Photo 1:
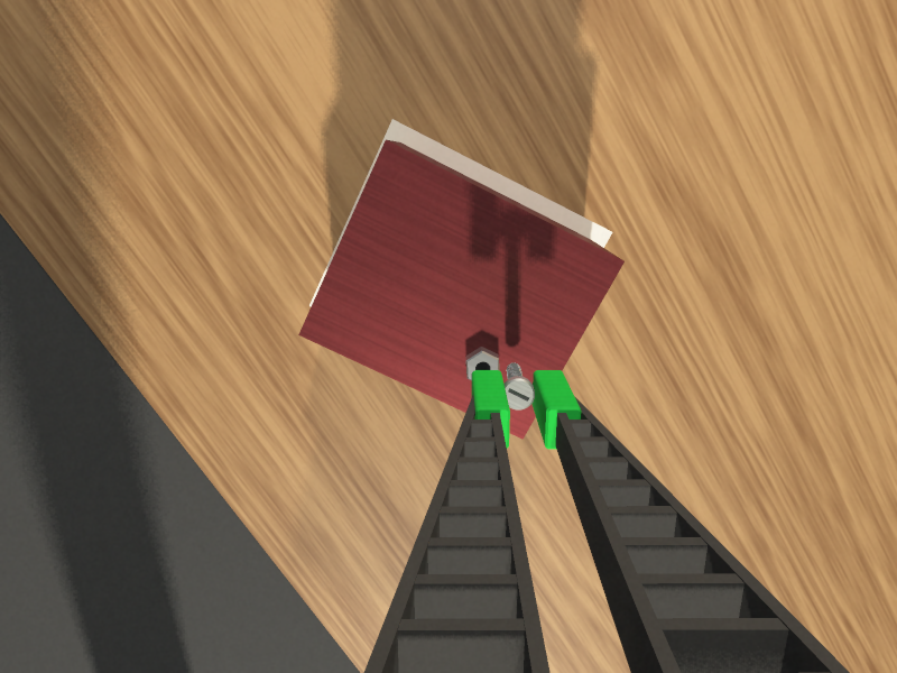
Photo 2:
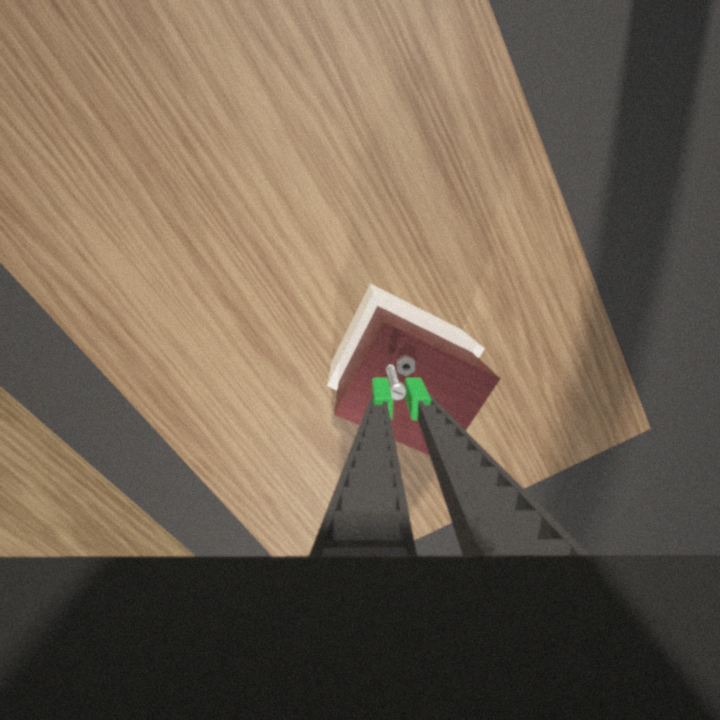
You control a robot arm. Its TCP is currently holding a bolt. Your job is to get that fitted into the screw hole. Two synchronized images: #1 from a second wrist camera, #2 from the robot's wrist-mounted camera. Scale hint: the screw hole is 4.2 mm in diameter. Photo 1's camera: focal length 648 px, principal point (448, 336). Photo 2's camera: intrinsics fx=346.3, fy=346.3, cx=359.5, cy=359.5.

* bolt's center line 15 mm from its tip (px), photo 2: (394, 382)
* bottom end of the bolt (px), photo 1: (513, 369)
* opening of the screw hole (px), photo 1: (483, 369)
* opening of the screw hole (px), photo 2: (406, 367)
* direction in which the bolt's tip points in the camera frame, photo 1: [0.05, -0.19, 0.98]
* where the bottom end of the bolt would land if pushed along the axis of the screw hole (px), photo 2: (390, 367)
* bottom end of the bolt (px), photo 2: (390, 368)
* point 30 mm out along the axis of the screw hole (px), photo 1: (488, 411)
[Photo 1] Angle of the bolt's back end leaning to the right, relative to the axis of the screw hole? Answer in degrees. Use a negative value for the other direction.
-1.2
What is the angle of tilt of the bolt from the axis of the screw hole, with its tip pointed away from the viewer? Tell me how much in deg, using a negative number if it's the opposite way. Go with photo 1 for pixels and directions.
5.4
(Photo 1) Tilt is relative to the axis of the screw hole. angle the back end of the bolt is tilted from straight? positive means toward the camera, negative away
+5.4°
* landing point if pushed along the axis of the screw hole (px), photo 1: (513, 368)
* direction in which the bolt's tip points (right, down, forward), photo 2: [-0.05, -0.41, 0.91]
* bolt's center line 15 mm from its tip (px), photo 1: (516, 384)
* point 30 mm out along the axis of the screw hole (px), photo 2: (416, 391)
